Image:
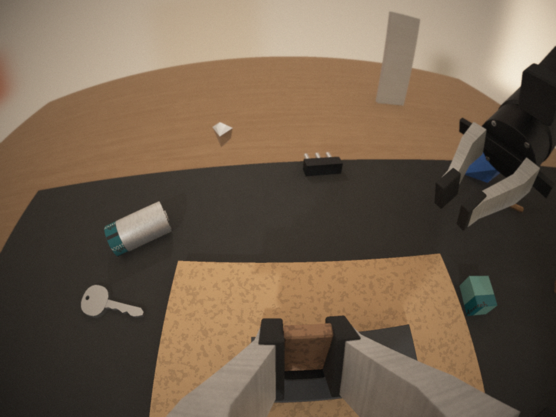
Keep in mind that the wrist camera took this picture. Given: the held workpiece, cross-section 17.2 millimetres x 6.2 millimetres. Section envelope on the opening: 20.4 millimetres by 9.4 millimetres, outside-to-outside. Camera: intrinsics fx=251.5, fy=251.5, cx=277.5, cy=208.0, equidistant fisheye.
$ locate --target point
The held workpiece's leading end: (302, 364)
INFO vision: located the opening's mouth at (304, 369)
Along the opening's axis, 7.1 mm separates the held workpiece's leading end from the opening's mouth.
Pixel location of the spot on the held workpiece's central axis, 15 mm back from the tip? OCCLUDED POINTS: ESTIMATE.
(305, 348)
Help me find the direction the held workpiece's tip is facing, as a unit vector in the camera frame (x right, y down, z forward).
[0.00, 0.88, 0.47]
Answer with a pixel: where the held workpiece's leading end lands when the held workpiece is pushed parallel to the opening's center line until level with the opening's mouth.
(301, 367)
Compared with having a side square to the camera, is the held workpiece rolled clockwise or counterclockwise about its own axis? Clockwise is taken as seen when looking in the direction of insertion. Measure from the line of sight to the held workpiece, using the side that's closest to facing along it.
counterclockwise
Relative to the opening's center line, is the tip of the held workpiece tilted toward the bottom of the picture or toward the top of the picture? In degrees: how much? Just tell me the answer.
17° down
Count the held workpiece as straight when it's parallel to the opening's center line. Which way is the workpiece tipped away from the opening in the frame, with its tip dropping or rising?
dropping
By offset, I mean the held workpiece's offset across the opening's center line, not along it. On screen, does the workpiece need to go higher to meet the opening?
No
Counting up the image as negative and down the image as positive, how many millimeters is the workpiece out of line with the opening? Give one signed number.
-1 mm
